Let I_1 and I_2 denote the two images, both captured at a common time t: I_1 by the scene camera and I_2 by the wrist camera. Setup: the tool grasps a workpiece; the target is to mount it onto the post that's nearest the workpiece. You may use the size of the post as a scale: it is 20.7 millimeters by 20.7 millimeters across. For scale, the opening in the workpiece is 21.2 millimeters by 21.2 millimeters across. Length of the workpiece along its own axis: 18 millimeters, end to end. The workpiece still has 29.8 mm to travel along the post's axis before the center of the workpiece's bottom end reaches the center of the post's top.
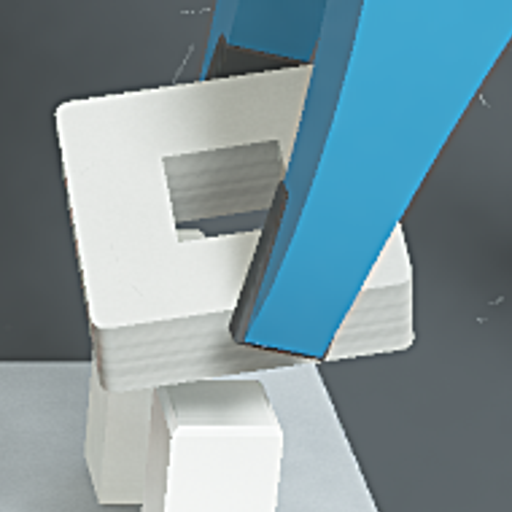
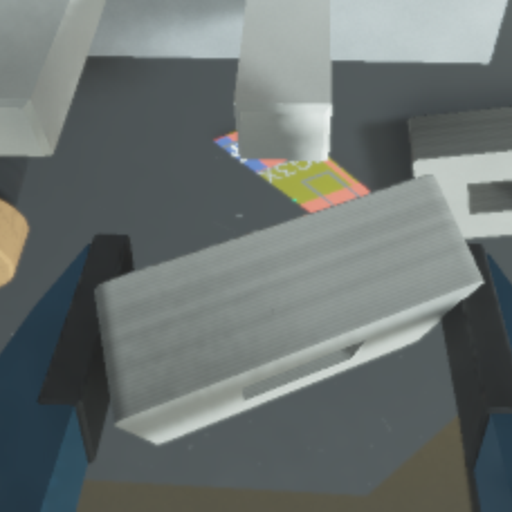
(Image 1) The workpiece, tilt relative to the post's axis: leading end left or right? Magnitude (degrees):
Right, 7°

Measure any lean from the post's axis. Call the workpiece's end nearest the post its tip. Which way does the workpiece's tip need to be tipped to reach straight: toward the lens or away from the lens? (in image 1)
Toward the lens, by 22°.

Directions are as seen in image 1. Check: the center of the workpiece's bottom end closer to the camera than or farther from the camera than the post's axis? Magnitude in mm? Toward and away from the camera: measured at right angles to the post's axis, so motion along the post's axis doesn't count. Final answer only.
Farther, 0.9 mm

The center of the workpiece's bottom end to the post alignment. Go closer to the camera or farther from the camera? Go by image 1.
Closer

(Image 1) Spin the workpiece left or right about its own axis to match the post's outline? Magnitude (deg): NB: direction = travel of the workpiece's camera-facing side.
Right, 1°
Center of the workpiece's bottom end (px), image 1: (233, 257)
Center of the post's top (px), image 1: (218, 402)
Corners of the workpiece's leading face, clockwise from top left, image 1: (62, 170), (359, 125), (415, 348), (101, 395)
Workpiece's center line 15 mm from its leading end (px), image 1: (229, 200)
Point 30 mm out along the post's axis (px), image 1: (233, 257)
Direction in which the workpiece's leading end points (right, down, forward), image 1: [0.14, 0.65, 0.75]
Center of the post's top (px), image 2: (282, 137)
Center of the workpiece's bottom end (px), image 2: (271, 269)
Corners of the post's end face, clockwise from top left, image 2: (240, 111), (324, 113), (322, 161), (244, 159)
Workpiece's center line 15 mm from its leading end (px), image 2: (297, 355)
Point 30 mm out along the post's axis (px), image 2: (276, 271)
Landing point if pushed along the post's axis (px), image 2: (279, 136)
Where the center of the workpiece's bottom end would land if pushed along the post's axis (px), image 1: (219, 400)
